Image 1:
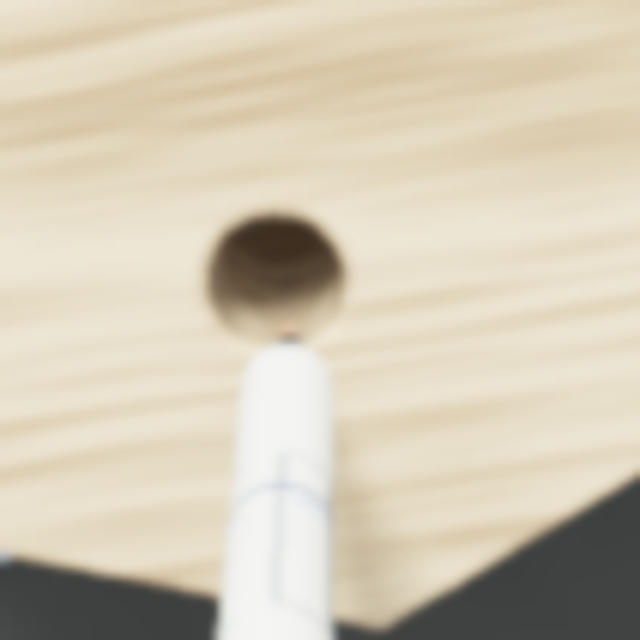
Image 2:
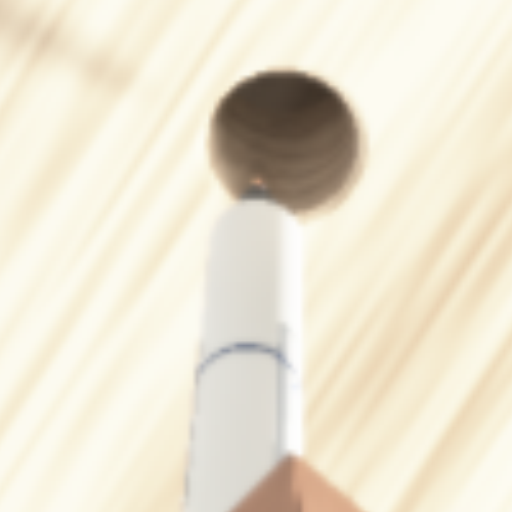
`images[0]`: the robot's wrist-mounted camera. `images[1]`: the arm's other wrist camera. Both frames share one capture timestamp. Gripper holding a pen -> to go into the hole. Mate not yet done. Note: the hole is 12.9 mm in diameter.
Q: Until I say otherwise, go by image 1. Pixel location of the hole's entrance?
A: [275, 284]
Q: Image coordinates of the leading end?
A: [290, 329]
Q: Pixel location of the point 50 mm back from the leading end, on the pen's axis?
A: [280, 550]
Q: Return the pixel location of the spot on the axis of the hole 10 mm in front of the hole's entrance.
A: [273, 318]
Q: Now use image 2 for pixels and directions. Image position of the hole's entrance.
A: [282, 145]
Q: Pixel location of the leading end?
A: [258, 182]
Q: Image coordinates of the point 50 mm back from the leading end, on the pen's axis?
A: [246, 417]
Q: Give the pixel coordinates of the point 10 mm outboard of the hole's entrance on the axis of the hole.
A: [280, 181]
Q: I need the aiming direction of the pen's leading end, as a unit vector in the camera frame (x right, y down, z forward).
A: [0.00, -0.23, 0.97]
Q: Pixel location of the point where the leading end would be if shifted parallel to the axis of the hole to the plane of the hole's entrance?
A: [260, 148]
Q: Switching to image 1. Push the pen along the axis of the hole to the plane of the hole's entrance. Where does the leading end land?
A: [291, 297]
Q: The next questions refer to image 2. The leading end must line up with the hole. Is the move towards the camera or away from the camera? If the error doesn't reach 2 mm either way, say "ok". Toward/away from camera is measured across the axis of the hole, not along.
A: ok
